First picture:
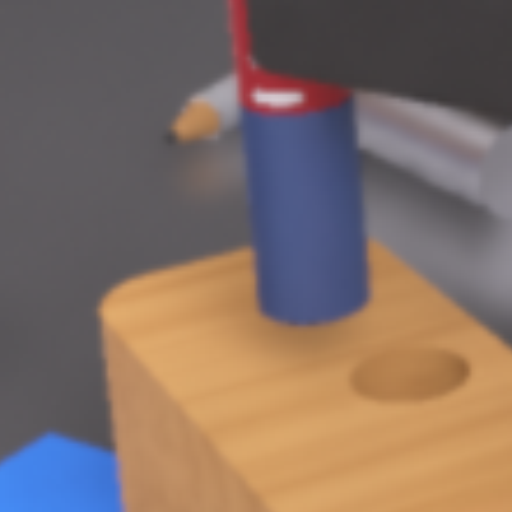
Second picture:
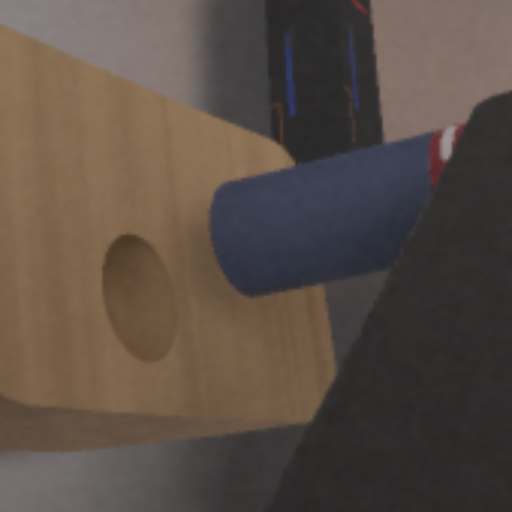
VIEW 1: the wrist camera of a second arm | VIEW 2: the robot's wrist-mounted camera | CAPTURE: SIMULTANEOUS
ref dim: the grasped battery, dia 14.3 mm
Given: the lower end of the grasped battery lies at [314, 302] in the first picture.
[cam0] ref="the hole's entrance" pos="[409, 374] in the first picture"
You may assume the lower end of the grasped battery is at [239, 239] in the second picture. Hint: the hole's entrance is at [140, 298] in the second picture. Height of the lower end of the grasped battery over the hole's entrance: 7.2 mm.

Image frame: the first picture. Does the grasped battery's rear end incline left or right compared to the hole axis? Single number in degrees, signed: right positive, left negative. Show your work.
Tip at [314, 302]
20 mm back along its center line: [301, 152]
If it were straight, that would be at [301, 152]
The difference has a component of 0.0 px left
At about 8.13 px/mm, that's 0.0 / 8.13 = 0.0 mm
Its rear end leans asin(0.0 / 20) = 0° that way
Final answer: 0
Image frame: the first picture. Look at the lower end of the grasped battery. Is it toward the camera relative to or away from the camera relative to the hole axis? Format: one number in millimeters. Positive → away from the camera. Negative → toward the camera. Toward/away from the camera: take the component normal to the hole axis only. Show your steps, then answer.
The first picture: tip at [314, 302], hole at [409, 374]
The second picture: tip at [239, 239], hole at [140, 298]
Let g be the gap along the axis, d the offset away from the first picture's camera, and s the offset to the right in the first picture
s ≈ -11.0 mm
In the first picture it looks 9.9 mm out along the axis: 0.89 g + 0.45 d + 0.01 s = 9.9
In the second picture it looks -4.8 mm across the axis (down is positive): 0.56 d + 0.83 s = -4.8
Solving: g = 7.3 mm, d = 7.7 mm
Final answer: 7.7
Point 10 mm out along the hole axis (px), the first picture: [403, 299]
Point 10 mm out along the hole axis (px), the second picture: [216, 284]
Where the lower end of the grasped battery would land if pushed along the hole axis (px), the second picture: [187, 250]
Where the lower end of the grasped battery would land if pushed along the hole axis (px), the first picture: [319, 355]
